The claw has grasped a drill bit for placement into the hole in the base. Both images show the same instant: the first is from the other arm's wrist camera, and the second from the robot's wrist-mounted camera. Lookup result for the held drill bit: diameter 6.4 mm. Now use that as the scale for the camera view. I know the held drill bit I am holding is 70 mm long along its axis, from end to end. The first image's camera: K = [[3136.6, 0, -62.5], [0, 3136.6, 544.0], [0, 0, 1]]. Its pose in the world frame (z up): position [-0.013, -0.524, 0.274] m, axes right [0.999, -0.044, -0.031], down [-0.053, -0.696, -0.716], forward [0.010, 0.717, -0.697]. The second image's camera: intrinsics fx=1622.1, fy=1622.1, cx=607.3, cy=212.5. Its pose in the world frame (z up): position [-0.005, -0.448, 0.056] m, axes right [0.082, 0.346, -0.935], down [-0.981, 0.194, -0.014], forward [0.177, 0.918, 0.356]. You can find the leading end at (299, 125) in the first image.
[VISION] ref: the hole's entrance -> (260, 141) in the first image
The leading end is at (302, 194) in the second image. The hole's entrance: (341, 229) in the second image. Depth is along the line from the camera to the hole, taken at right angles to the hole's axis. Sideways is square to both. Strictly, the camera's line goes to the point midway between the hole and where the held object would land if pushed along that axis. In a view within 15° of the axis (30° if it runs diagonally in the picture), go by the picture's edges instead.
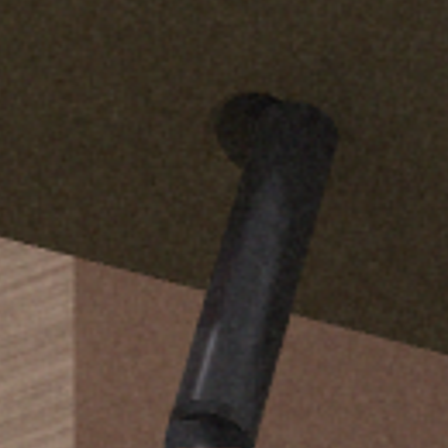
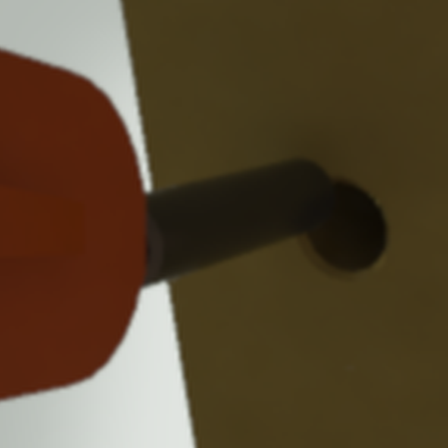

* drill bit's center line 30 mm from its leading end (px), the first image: (215, 420)
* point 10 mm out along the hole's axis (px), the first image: (214, 215)
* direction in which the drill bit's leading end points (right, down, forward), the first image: [0.26, -0.78, 0.57]
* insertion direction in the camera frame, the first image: [0.42, -0.64, 0.64]
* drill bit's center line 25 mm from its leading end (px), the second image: (161, 235)
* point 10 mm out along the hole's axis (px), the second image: (280, 265)
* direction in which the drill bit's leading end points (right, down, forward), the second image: [0.21, -0.12, 0.97]
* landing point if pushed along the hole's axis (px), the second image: (306, 192)
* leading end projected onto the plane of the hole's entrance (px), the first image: (302, 120)
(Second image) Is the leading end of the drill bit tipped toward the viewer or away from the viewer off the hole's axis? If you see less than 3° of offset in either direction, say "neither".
away
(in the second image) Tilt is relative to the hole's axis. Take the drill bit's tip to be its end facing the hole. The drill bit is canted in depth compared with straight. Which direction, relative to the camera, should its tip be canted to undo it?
Toward the camera
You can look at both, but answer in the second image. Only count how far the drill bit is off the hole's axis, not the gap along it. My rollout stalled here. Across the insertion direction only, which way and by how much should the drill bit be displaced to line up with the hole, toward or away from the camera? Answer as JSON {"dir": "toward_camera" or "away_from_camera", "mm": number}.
{"dir": "toward_camera", "mm": 1}
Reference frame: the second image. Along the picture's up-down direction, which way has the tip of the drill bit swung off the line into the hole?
Downward
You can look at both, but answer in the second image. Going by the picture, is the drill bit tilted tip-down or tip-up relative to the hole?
tip-down
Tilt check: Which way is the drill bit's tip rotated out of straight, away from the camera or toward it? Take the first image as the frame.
The tip is rotated 4° toward the camera.
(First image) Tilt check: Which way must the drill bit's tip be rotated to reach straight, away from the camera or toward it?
The tip must be rotated 4° away from the camera.
